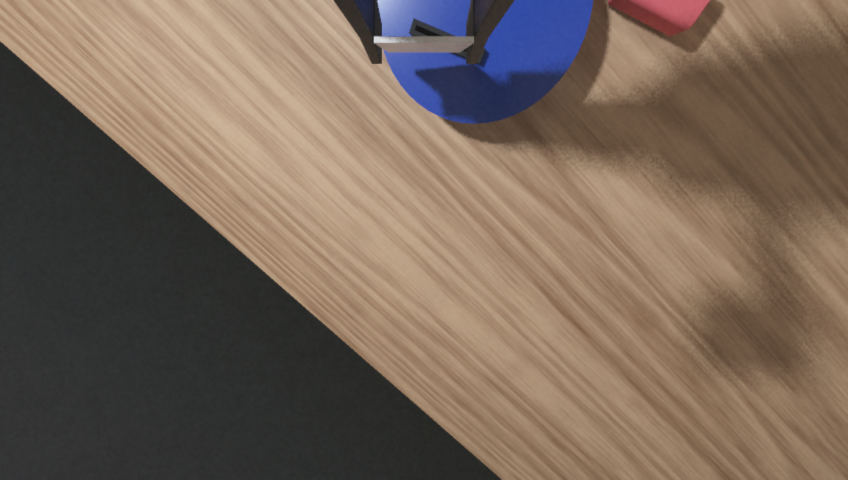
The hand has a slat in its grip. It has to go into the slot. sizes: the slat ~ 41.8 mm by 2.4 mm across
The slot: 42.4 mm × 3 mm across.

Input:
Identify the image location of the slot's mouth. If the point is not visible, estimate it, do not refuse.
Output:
(446, 40)
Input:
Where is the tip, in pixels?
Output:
(424, 50)
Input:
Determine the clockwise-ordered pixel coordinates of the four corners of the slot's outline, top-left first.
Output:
(416, 24), (479, 51), (477, 57), (414, 30)
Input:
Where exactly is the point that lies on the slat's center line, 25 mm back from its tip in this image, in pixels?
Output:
(424, 47)
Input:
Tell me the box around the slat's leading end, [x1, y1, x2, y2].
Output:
[388, 48, 459, 52]
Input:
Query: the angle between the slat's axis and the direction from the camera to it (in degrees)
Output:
3.5°
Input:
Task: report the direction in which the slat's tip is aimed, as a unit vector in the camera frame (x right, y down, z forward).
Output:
[0.00, -0.43, 0.90]
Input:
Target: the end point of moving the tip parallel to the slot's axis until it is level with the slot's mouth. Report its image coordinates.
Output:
(428, 53)
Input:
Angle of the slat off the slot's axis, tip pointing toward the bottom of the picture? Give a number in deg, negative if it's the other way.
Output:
-3.4
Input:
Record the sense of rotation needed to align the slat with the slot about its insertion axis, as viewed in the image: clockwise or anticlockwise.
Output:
clockwise
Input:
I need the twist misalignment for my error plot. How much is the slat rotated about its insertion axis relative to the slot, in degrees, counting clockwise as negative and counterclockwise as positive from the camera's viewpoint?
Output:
21.1°
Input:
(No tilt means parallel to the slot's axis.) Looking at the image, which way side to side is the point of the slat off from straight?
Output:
Left
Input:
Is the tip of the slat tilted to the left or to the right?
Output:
The tip is tilted to the left.
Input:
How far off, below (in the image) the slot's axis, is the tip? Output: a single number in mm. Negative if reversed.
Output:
6.6
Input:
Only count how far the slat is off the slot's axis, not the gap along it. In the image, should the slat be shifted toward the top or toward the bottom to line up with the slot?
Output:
Toward the top
